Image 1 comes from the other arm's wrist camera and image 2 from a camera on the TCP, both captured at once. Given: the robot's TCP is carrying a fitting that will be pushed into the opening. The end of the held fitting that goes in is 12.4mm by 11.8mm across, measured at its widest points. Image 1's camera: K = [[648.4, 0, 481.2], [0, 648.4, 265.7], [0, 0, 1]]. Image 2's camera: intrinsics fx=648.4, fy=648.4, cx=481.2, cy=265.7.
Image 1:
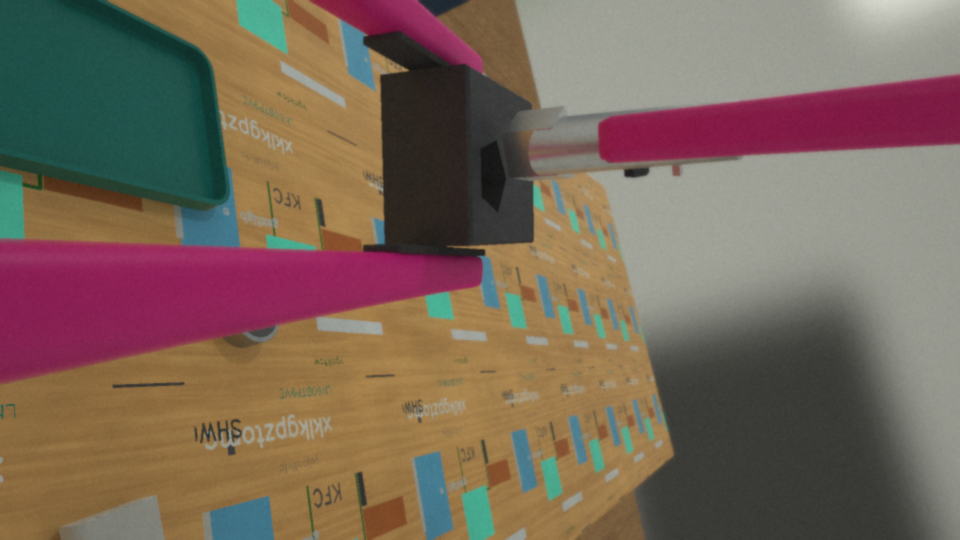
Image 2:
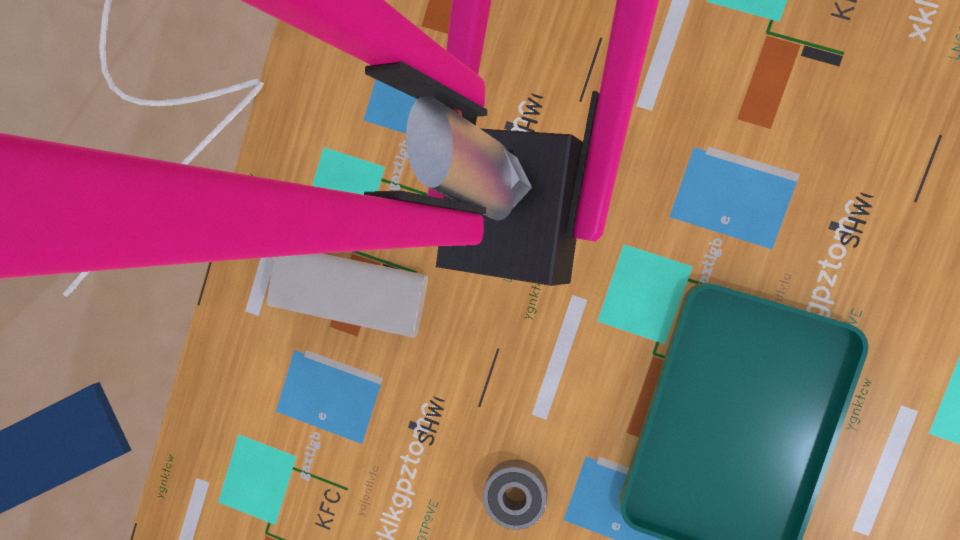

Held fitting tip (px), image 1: (517, 149)
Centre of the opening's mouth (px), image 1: (492, 175)
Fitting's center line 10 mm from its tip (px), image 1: (571, 144)
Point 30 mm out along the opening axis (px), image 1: (674, 165)
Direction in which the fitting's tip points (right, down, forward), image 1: [-0.88, 0.00, 0.47]
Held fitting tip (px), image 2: (504, 185)
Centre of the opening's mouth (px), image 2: (493, 172)
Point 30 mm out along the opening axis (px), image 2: (431, 152)
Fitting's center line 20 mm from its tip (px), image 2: (468, 164)
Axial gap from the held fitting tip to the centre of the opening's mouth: 4 mm
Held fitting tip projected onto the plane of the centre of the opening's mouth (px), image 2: (510, 187)
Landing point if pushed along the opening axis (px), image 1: (498, 150)
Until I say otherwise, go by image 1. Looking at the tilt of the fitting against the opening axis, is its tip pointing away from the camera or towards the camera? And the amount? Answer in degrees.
6 degrees away
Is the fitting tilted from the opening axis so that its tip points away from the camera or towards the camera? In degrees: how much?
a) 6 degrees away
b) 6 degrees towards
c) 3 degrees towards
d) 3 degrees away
a
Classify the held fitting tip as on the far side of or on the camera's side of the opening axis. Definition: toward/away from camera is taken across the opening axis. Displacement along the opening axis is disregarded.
Far side
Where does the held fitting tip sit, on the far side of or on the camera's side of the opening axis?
Far side
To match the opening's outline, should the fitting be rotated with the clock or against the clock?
with
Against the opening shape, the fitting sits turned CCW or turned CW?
CCW
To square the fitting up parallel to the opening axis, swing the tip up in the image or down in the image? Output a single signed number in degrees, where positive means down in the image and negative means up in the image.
-1
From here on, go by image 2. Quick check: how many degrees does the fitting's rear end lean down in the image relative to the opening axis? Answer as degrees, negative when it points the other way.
-6
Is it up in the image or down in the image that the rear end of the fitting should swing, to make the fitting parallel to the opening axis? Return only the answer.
Down
